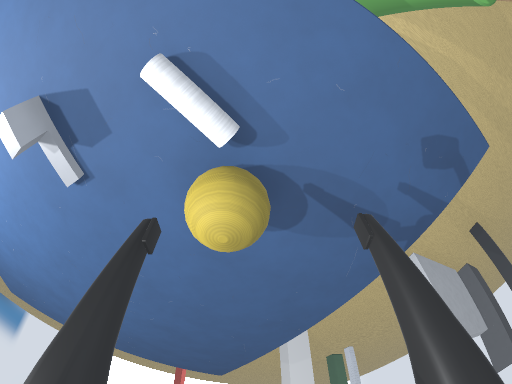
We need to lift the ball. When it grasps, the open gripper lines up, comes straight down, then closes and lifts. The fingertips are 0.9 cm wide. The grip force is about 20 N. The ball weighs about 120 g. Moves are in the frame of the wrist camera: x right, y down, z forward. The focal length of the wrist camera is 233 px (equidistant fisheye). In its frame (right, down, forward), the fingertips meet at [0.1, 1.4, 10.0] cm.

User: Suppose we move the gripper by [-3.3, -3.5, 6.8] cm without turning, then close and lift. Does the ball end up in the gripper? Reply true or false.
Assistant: false

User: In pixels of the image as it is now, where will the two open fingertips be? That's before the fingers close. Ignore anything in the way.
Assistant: [156, 165] and [273, 160]

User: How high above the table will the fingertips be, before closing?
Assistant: 3.8 cm

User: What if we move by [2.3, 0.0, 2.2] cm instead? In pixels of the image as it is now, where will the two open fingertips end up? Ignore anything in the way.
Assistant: [215, 220] and [374, 214]

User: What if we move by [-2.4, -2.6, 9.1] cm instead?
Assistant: [176, 179] and [282, 176]

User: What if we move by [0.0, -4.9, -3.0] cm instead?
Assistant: [132, 97] and [382, 93]

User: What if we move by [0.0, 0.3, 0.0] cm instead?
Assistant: [159, 231] and [354, 227]

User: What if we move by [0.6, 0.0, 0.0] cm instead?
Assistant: [171, 224] and [366, 219]

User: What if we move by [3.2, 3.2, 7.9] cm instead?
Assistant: [240, 251] and [350, 246]
